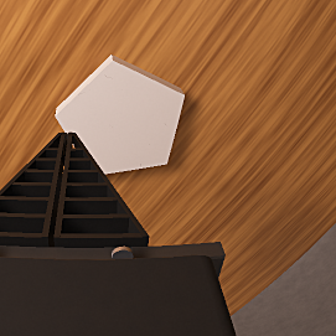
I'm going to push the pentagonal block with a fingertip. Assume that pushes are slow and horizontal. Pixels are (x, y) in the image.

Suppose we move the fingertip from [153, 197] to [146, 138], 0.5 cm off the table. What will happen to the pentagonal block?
It slides, and turns counterclockwise by about 10° (seen from above).
